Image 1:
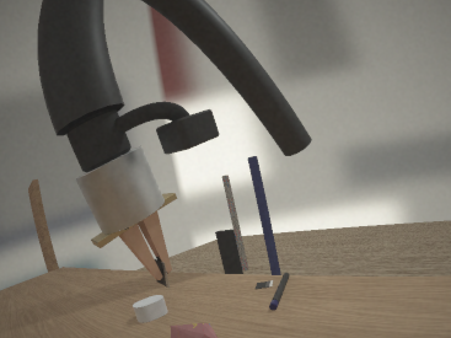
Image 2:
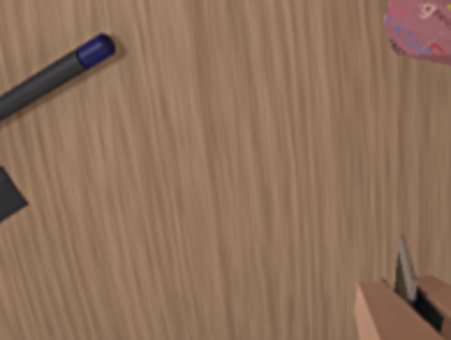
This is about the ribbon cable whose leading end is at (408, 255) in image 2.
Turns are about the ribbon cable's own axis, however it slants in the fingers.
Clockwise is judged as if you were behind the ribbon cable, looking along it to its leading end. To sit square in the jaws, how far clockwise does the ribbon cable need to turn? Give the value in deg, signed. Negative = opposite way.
17
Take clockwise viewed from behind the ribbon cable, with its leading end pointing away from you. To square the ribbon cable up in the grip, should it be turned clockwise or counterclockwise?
clockwise
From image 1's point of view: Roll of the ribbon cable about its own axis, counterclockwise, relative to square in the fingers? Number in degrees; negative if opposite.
-17
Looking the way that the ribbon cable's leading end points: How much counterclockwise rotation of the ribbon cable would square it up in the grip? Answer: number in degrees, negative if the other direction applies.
-17
